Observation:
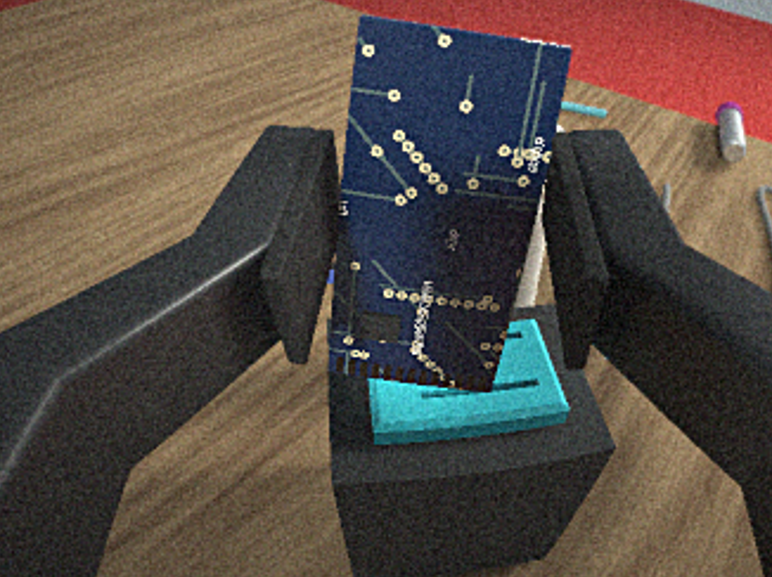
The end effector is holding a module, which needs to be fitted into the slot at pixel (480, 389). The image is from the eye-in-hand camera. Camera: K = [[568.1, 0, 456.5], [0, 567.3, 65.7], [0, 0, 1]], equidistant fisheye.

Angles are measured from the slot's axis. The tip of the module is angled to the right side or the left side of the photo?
It is angled to the left side.

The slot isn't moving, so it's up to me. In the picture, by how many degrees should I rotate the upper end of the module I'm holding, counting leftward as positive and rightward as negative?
3°

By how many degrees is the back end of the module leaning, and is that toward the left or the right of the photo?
3°, toward the right.

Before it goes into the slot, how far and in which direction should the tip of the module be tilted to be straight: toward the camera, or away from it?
10° away from the camera

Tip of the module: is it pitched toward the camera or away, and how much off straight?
Toward, 10°

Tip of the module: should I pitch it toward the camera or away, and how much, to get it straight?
Away, 10°

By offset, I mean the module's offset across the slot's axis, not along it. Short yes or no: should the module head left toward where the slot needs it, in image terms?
No

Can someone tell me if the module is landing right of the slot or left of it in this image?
It's landing left of it.

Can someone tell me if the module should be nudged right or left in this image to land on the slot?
It should be nudged right.

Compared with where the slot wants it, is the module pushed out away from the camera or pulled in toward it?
Pulled in

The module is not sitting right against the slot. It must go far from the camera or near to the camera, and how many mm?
Far from the camera, by 22.9 mm.

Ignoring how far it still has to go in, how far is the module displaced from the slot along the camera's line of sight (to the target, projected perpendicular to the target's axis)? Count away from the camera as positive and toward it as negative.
-22.9 mm

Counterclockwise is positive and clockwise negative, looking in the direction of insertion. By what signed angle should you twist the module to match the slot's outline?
+11°

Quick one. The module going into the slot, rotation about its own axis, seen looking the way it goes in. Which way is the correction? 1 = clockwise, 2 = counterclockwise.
2
